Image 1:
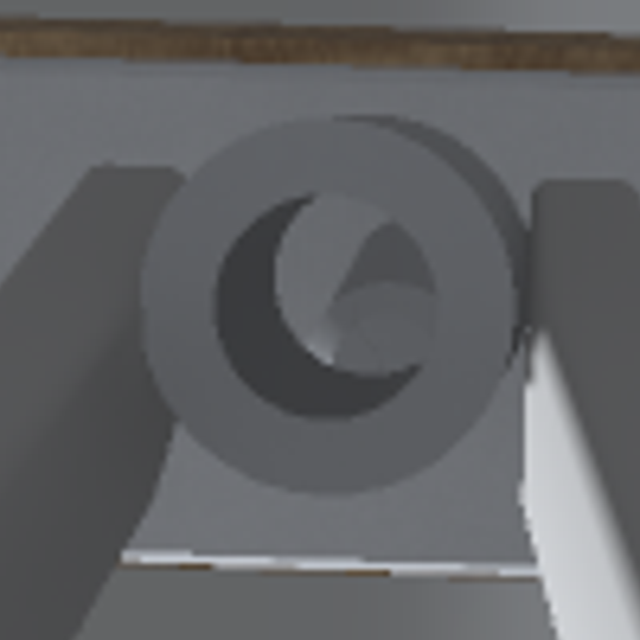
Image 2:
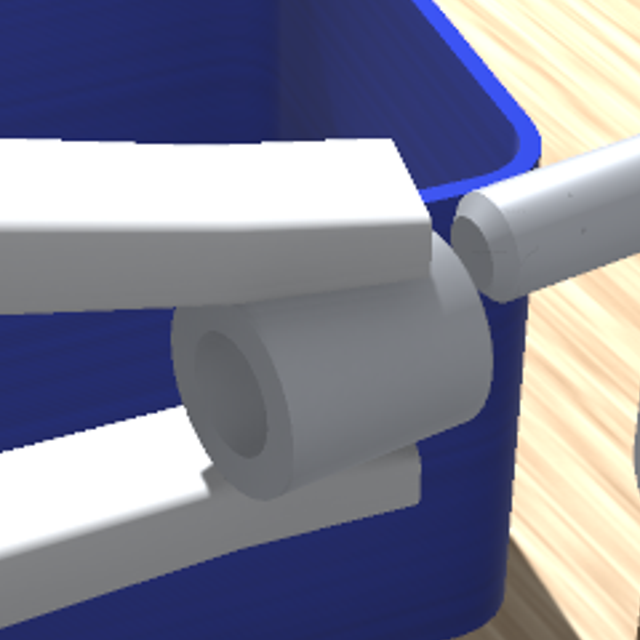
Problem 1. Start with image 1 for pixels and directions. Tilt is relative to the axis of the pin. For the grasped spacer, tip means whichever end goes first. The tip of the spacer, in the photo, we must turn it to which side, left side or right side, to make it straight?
left

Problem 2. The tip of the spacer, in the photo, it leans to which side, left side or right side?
right

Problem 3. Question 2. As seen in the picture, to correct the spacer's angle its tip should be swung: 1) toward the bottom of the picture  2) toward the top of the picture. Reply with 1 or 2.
2

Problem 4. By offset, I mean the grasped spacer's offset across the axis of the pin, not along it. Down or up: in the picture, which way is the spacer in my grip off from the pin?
up
